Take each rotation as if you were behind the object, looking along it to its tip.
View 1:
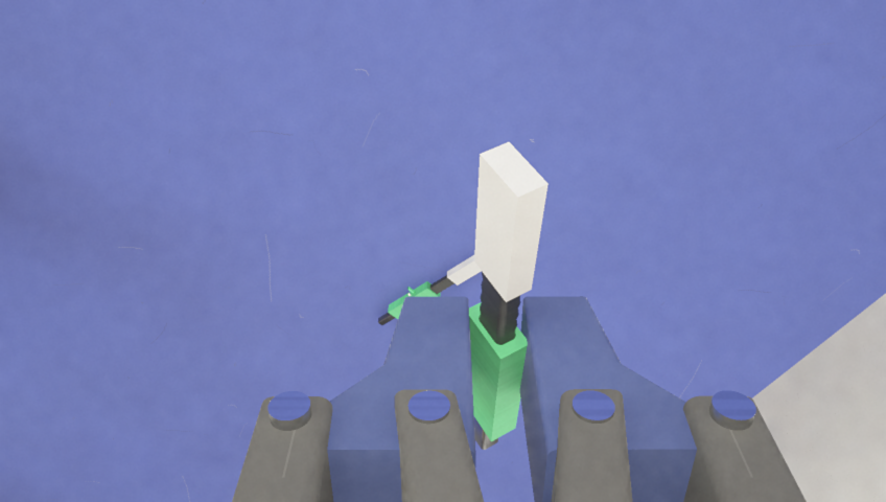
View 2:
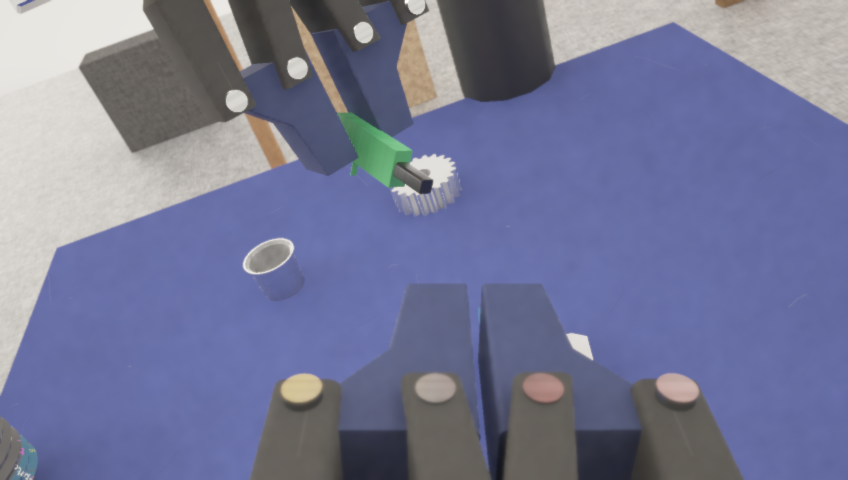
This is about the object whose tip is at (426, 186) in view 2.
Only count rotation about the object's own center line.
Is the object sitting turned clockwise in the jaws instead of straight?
No

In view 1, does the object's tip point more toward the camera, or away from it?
Away

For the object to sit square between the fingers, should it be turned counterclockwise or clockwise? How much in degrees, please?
Clockwise, 30°
